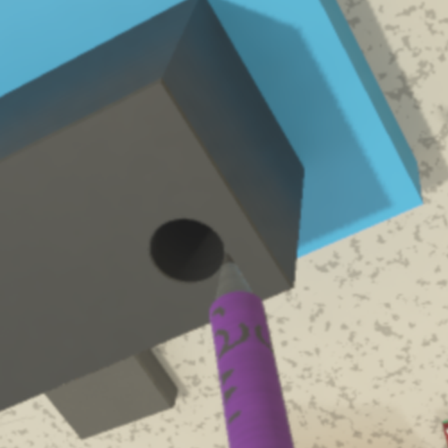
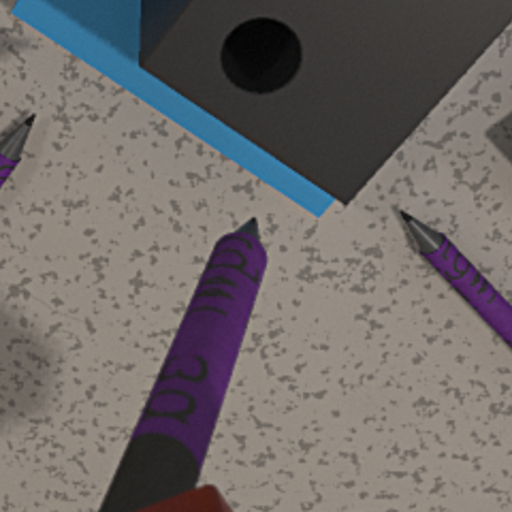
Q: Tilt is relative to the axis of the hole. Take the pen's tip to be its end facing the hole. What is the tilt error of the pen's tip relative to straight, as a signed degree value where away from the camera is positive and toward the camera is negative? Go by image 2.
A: +6°

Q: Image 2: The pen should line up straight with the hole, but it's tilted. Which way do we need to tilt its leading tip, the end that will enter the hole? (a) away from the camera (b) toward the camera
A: b

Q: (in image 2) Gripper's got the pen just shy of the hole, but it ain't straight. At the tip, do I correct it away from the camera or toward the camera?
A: Toward

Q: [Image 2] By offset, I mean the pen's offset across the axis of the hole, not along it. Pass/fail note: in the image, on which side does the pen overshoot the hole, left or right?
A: Left

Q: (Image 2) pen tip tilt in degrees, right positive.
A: 14

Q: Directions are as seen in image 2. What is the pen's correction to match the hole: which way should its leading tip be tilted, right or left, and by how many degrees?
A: Left, 14 degrees

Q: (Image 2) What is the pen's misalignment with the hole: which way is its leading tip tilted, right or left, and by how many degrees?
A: Right, 14 degrees

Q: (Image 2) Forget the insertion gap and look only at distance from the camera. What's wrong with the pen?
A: Too far from the camera.

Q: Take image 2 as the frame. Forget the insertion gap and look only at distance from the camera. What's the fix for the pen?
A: Move it toward the camera.
